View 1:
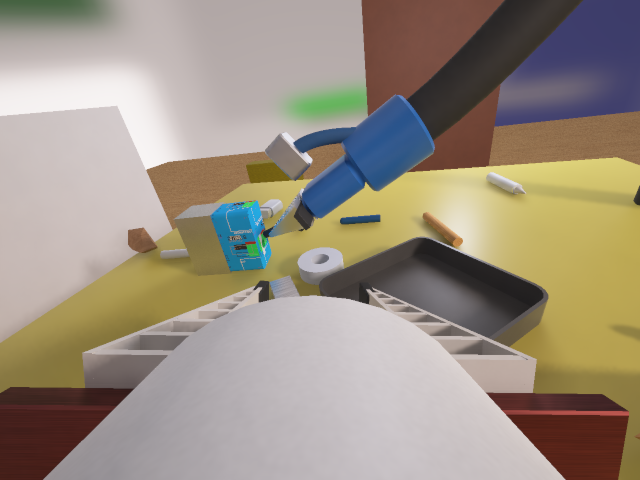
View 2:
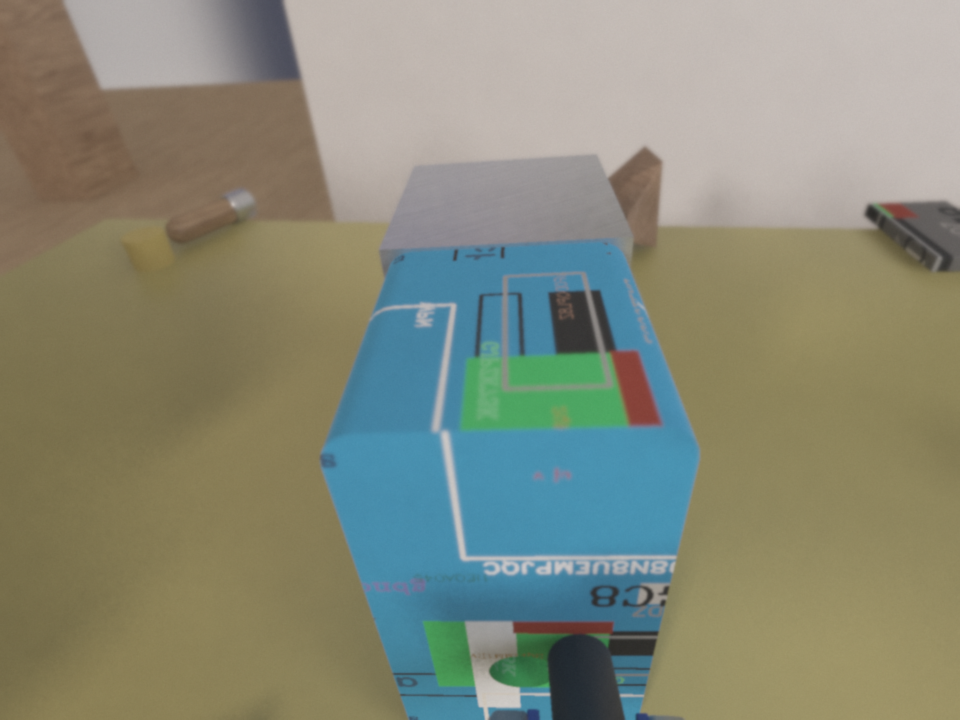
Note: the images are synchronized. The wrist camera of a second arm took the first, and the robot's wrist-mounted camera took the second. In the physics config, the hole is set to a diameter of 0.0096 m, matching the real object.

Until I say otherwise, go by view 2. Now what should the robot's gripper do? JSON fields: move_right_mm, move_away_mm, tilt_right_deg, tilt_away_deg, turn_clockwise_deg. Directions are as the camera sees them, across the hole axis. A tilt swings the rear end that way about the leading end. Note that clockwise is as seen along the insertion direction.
{"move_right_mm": -7.9, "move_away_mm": 7.0, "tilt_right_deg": -1, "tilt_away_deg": 22, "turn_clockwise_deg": 0}
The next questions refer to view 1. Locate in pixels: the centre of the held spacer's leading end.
(265, 234)
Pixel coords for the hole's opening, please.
(263, 243)
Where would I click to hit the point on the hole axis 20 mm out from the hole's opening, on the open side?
(280, 242)
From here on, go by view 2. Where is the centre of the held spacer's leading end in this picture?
(579, 660)
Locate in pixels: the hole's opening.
(522, 672)
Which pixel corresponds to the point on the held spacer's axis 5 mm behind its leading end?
(584, 691)
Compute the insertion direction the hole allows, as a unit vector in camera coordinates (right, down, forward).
[0.04, -0.60, 0.80]
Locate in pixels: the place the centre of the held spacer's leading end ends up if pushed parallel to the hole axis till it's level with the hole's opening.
(577, 647)
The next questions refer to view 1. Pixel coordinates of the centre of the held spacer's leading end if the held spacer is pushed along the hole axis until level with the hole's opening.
(263, 234)
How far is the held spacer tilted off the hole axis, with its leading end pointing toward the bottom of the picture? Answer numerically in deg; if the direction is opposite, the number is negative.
19
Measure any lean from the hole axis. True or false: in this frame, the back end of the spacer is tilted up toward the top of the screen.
True
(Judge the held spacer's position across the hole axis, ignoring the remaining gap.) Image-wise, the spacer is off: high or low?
High
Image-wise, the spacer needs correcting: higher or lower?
Lower
